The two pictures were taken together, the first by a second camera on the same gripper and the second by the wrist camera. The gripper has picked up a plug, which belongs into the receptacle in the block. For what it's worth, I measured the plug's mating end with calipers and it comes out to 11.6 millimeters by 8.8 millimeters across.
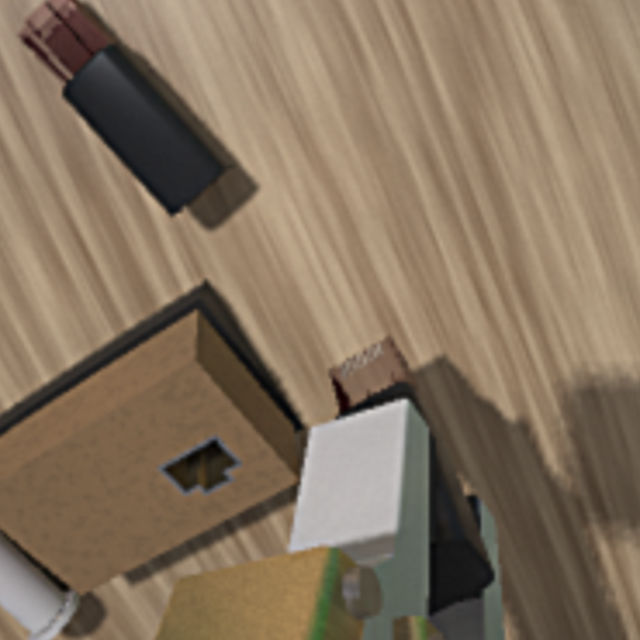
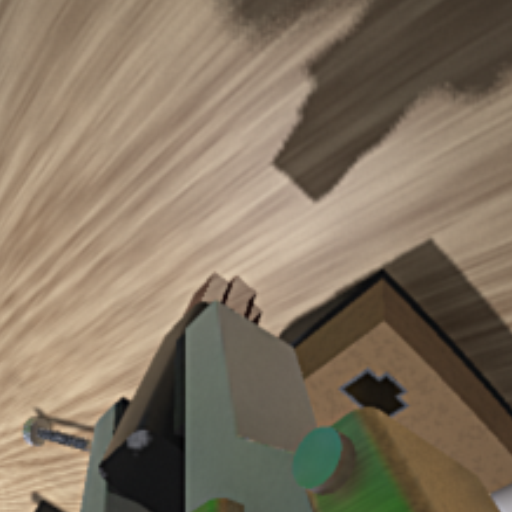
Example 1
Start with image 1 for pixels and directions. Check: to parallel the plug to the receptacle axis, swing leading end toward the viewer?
No
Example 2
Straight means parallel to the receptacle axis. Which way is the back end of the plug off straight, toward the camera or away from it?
Away from the camera, by 3°.
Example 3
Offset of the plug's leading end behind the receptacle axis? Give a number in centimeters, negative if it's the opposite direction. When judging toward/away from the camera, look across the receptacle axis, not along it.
-2.08
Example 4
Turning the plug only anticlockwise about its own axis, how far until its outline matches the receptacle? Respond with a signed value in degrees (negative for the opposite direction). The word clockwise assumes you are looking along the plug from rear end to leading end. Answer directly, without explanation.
0
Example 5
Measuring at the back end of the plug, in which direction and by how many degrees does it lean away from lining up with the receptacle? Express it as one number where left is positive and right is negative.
-2°
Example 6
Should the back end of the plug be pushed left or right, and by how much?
Left, 2°
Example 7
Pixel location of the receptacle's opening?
[199, 466]
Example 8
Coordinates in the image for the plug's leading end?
[368, 365]
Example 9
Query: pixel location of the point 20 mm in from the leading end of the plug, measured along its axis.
[392, 443]
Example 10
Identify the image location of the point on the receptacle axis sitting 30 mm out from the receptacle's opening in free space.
[199, 589]
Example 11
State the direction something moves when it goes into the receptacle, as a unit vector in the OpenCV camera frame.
[-0.19, -0.57, 0.80]
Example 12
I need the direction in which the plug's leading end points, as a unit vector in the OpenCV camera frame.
[-0.22, -0.61, 0.76]
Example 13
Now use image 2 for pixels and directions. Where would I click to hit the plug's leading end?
[228, 301]
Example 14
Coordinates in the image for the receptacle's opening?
[374, 397]
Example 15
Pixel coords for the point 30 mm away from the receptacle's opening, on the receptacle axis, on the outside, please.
[368, 509]
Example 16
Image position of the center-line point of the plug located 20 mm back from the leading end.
[205, 360]
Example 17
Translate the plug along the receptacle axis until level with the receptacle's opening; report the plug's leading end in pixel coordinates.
[231, 293]
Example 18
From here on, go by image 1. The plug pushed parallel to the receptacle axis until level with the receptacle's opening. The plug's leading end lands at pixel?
[365, 355]
